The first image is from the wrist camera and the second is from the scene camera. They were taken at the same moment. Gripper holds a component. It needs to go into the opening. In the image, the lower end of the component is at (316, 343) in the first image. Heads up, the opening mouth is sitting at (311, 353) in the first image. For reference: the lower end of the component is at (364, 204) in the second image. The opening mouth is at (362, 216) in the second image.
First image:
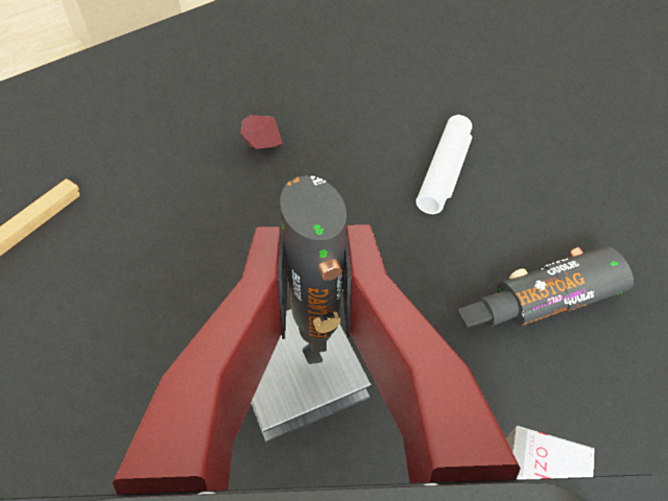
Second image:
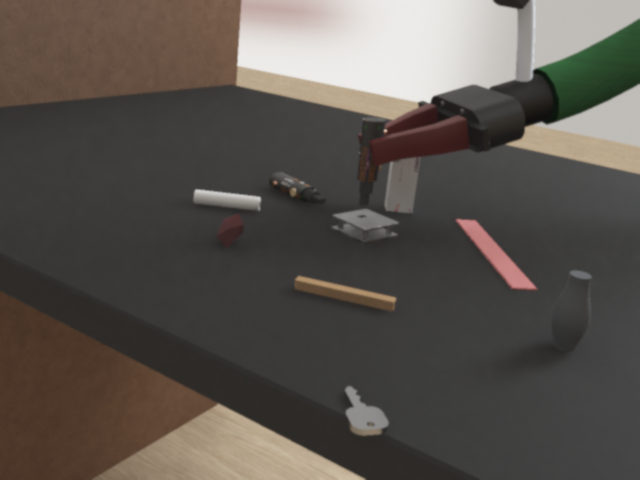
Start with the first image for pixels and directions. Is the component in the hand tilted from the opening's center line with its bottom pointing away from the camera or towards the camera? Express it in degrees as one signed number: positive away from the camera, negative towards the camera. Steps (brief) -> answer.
Bottom at (316, 343)
50 mm back along its center line: (314, 260)
If it were straight, that would be at (314, 260)
The difference has a component of 0.0 px away from the camera
At about 2.98 px/mm, that's 0.0 / 2.98 = 0.0 mm
Its top leans asin(0.0 / 50) = 0° that way
So: 0

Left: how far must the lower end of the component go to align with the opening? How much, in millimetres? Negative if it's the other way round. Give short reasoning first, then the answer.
Bottom at (316, 343), opening at (311, 353)
Gap along the axis ≈ 10.2 mm
Pushed straight in, it lands at (316, 356)
Its miss has a component of 4.5 px right
Scale that way ≈ 2.78 px/mm
Offset = 4.5 / 2.78 = 1.6 mm
So: 1.6
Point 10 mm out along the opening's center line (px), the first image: (311, 340)
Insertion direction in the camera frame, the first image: [-0.01, 0.59, 0.81]
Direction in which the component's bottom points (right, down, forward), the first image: [-0.01, 0.59, 0.81]
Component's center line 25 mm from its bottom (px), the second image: (367, 175)
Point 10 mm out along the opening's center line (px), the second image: (363, 205)
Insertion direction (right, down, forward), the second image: [-0.10, 0.93, 0.34]
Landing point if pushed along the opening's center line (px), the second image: (362, 215)
